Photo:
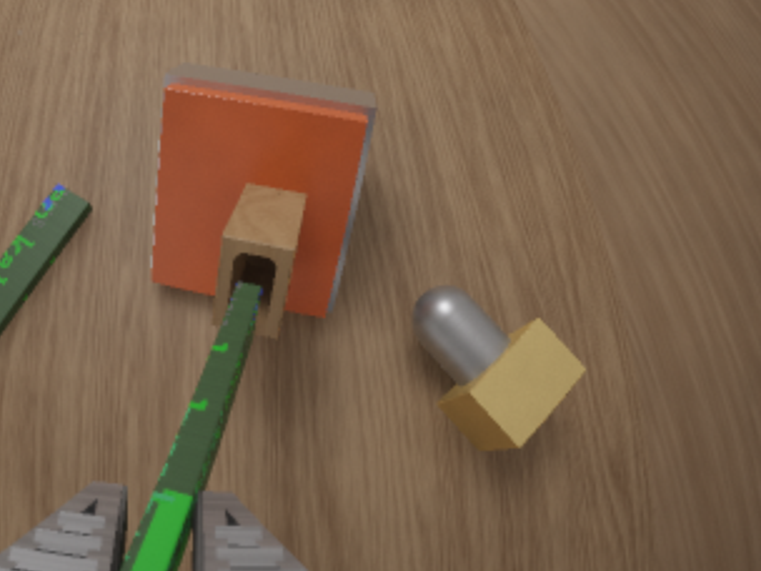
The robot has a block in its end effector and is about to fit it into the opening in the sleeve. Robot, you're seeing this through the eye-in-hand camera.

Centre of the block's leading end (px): [245, 310]
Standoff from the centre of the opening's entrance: 6 mm
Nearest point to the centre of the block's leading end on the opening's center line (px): [246, 303]
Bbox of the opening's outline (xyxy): [225, 250, 278, 326]
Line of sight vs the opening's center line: 34 deg
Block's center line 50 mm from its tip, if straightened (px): [191, 467]
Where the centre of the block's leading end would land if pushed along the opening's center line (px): [249, 297]
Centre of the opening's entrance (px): [250, 290]
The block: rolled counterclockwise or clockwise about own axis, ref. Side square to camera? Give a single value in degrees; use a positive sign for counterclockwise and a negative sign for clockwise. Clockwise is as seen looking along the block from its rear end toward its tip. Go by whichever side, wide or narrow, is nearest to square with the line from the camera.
8
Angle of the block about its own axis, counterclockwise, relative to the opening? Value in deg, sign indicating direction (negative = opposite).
0
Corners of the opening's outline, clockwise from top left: [234, 250], [278, 259], [265, 326], [225, 318]
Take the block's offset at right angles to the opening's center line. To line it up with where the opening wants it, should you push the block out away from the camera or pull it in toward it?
Pull in
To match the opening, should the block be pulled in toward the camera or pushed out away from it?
Pulled in
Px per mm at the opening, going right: 4.0
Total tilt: 0 deg
